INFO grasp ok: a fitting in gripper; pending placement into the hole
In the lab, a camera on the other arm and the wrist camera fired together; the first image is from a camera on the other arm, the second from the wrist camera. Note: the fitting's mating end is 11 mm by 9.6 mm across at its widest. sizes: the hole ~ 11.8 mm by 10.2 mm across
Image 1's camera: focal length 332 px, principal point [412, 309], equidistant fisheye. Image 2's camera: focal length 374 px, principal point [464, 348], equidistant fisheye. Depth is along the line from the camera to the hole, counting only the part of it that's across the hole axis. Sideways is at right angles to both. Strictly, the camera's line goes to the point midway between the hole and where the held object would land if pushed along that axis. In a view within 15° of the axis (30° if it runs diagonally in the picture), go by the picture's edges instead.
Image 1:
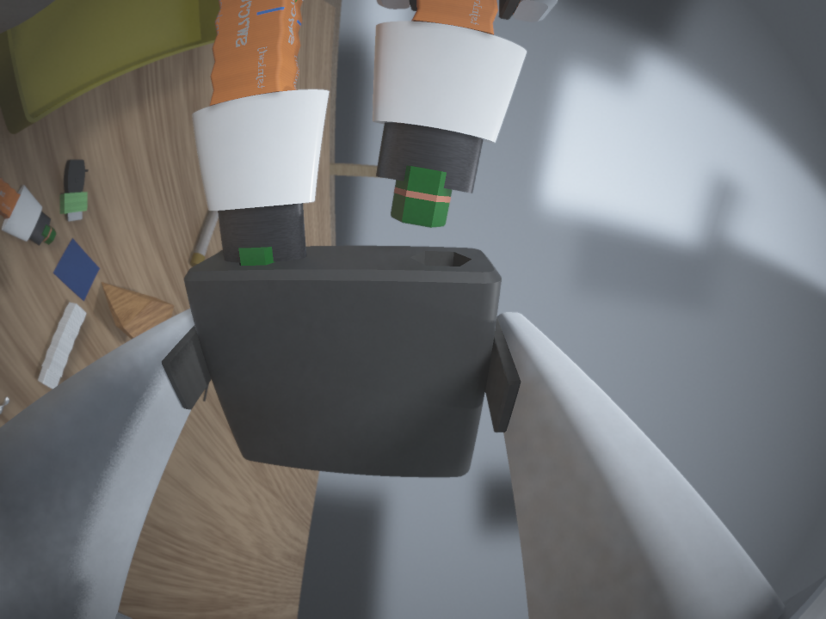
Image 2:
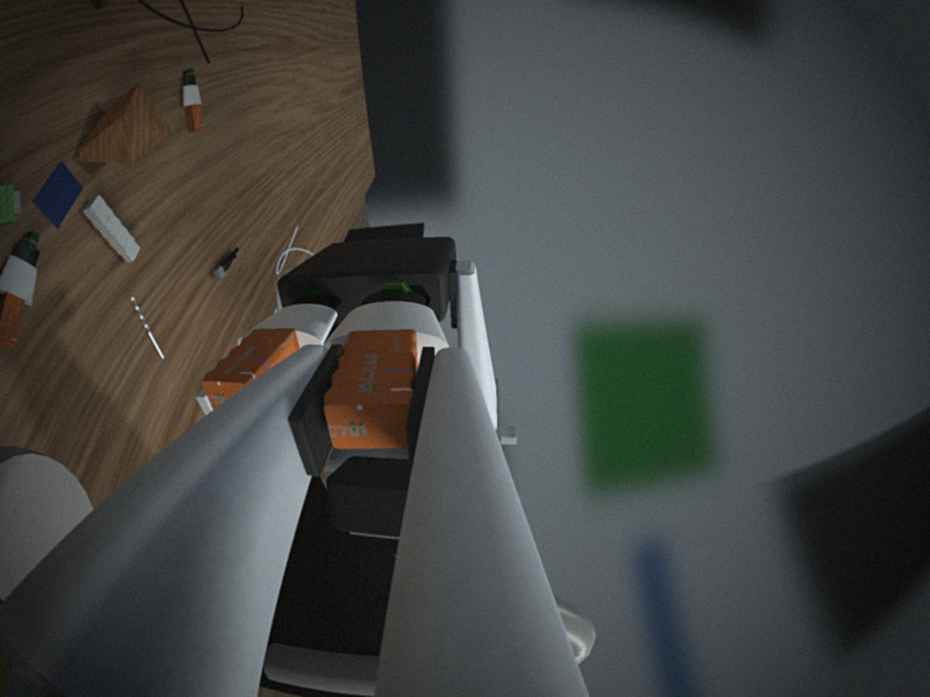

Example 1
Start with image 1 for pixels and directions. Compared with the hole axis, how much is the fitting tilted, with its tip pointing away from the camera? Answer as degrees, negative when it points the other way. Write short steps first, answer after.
Tip at [417, 221]
30 mm back along its center line: [444, 75]
If it were straight, that would be at [420, 72]
The difference has a component of 0.8 px away from the camera
At about 1.35 px/mm, that's 0.8 / 1.35 = 0.6 mm
Its tail end leans asin(0.6 / 30) = 1° that way, so its tip points towards the camera
Answer: -1
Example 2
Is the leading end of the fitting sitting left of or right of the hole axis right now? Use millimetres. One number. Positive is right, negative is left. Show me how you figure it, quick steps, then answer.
Tip at [417, 221], hole at [441, 258]
Gap along the axis ≈ 6.0 mm
Pushed straight in, it lands at [416, 251]
Its miss has a component of 24.5 px left
Scale that way ≈ 5.12 px/mm
Offset = 24.5 / 5.12 = 4.8 mm
Answer: -4.8
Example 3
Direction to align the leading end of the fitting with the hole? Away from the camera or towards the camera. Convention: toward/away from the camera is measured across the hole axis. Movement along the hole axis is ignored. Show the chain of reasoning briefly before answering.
Image 1: tip at [417, 221], hole at [441, 258]
Image 2: tip at [395, 292], hole at [414, 299]
Let g be the gap along the axis, d the offset away from image 1's camera, and s the offset to the right in image 1
s ≈ -4.8 mm
In image 1 it looks 7.0 mm out along the axis: 0.96 g + 0.27 d + 0.01 s = 7.0
In image 2 it looks 0.6 mm out along the axis: 0.4 g - 0.82 d - 0.4 s = 0.6
Solving: g = 6.1 mm, d = 4.6 mm
Answer: Towards
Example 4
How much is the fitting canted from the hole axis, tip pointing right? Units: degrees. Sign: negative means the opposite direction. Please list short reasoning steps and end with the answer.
Tip at [417, 221]
30 mm back along its center line: [444, 75]
If it were straight, that would be at [420, 72]
The difference has a component of 23.6 px right
At about 5.31 px/mm, that's 23.6 / 5.31 = 4.4 mm
Its tail end leans asin(4.4 / 30) = 8° that way, so its tip points left
Answer: -8
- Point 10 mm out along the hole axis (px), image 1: [443, 205]
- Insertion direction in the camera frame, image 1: [-0.02, 0.91, 0.42]
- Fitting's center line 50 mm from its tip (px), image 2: [378, 376]
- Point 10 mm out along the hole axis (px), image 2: [408, 311]
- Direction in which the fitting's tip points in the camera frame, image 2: [-0.10, -0.46, 0.88]
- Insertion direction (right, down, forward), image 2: [0.05, -0.48, 0.87]
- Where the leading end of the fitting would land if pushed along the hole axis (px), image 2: [399, 286]
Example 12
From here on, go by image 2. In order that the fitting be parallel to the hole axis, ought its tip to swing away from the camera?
No
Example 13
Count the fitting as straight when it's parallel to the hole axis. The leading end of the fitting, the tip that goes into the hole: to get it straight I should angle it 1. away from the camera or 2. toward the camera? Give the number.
2
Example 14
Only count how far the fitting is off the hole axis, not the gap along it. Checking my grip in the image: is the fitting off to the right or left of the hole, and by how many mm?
Left, 6.4 mm
